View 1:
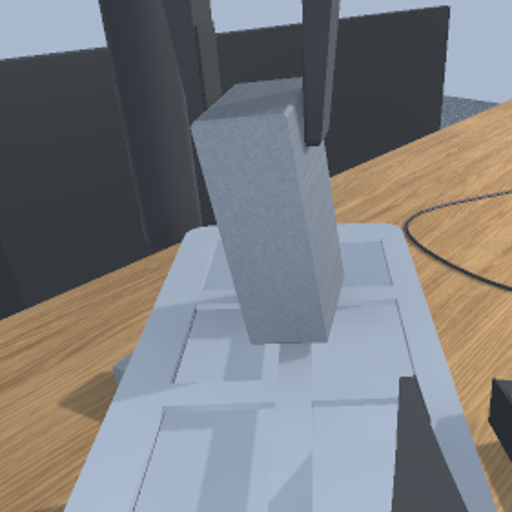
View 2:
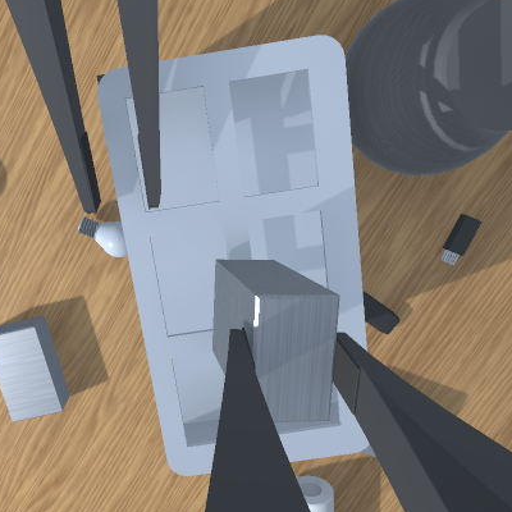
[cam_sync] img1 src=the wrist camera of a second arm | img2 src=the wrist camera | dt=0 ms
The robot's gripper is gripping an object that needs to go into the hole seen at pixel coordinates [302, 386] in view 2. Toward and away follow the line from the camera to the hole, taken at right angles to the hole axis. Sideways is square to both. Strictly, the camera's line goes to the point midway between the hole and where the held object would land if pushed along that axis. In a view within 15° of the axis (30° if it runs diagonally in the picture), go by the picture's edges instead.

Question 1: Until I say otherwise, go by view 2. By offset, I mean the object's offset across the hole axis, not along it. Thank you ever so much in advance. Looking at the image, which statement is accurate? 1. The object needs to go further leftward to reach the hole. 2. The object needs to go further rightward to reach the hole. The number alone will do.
2

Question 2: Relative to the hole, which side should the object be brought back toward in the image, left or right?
Right

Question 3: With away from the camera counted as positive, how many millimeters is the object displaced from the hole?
-43.4 mm

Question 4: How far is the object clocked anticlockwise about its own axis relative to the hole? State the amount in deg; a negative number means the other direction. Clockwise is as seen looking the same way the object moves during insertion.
-11

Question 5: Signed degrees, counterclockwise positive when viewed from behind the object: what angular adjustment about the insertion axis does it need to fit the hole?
+11

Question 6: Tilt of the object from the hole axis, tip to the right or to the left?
Left

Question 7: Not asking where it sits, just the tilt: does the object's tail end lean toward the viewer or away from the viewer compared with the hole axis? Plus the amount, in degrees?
0 deg
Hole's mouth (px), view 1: [247, 262]
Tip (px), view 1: [301, 310]
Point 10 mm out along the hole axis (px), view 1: [245, 237]
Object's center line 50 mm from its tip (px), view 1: [268, 153]
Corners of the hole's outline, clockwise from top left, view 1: [216, 239], [287, 238], [284, 288], [200, 290]
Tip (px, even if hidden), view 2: [242, 304]
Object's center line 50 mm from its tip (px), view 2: [279, 344]
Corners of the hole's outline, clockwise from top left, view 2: [262, 344], [332, 334], [341, 425], [274, 434]
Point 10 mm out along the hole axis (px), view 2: [308, 397]
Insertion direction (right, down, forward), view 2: [-0.01, -0.25, 0.97]
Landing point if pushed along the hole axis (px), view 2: [241, 303]
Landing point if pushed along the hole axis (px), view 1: [301, 316]
